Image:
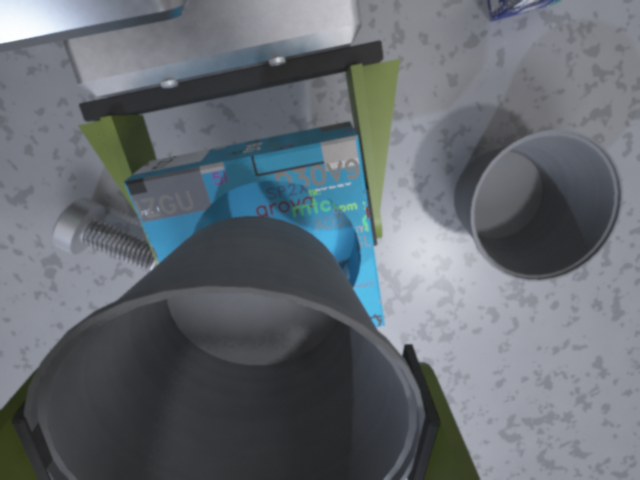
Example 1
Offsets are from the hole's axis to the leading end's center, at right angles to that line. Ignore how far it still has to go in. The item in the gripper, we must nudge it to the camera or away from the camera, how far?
To the camera, 1.7 mm.
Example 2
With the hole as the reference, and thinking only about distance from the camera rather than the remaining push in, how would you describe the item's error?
Further from the camera than the target
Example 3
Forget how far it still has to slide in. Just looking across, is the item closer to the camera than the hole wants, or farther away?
farther away
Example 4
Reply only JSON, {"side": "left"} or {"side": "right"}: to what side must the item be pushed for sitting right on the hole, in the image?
{"side": "right"}
